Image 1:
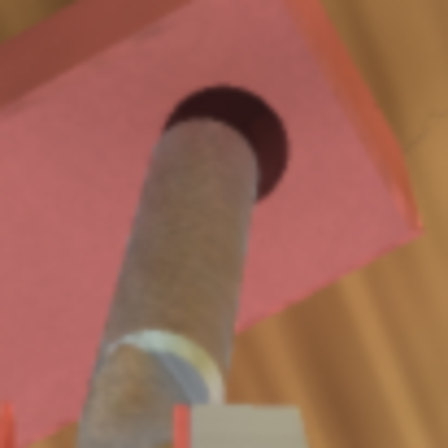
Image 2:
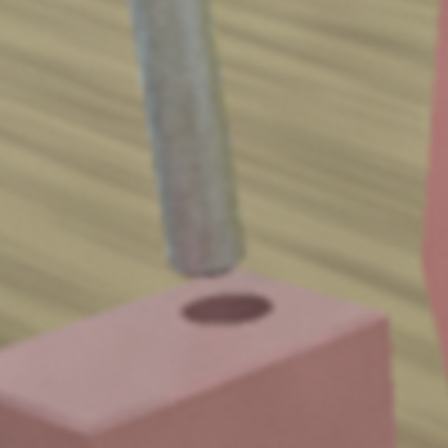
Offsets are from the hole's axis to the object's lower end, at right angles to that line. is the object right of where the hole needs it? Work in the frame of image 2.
no

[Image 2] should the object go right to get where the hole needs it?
yes

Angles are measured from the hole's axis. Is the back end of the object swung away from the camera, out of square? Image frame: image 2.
No

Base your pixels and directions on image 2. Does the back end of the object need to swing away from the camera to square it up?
Yes

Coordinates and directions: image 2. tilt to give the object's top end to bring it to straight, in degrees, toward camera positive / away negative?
-4°

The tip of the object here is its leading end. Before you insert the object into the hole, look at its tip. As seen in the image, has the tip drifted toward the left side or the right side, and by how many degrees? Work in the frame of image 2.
The right side, 4 degrees

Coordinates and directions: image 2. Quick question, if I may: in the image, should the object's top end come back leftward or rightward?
It should come back 4° rightward.

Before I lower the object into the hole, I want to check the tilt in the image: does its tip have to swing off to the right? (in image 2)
No
